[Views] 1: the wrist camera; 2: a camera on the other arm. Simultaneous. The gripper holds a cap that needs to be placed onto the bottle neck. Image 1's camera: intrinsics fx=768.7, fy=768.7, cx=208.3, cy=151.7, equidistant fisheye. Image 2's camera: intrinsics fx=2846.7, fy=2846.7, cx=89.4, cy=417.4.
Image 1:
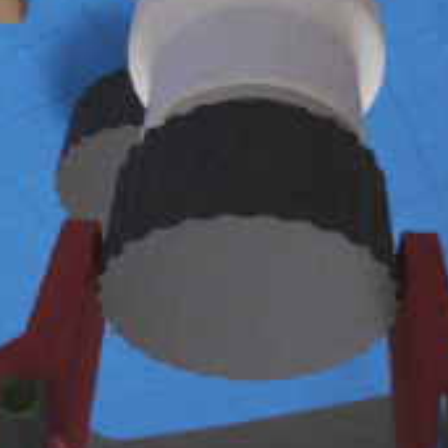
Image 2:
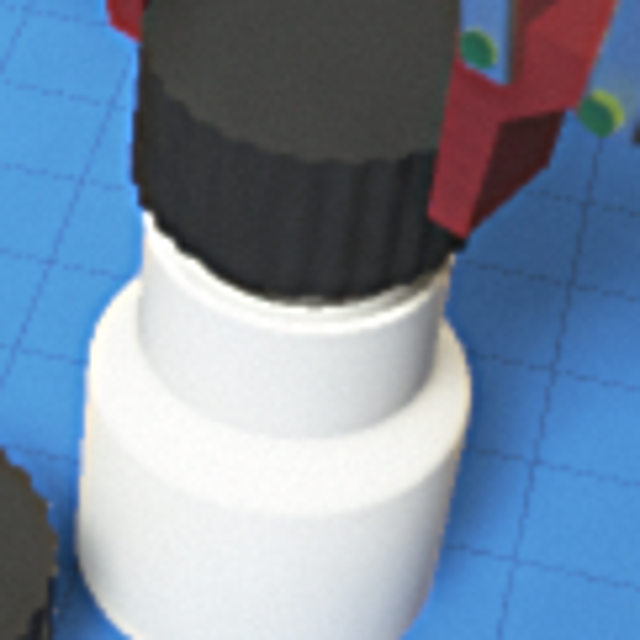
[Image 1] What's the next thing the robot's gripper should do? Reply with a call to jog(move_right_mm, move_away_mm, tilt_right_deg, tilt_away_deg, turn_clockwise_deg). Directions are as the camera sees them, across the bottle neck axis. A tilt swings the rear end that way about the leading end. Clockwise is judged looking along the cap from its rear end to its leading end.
jog(0.1, 0.0, 0, 0, 0)

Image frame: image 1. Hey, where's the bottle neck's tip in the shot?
(252, 168)

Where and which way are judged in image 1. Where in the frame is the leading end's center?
(251, 201)

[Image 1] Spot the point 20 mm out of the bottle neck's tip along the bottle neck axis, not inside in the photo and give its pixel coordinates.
(249, 266)

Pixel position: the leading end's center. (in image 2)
(308, 174)

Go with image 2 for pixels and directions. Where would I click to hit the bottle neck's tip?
(302, 218)

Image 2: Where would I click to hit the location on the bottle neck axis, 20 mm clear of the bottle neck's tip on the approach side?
(320, 92)

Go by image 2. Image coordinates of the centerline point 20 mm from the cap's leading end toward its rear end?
(326, 44)

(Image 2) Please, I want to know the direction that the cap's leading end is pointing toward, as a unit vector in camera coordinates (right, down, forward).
[-0.05, 0.69, 0.73]

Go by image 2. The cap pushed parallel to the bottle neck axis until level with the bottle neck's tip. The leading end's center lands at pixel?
(301, 218)

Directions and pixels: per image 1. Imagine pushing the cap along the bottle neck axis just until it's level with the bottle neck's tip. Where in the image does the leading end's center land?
(252, 168)
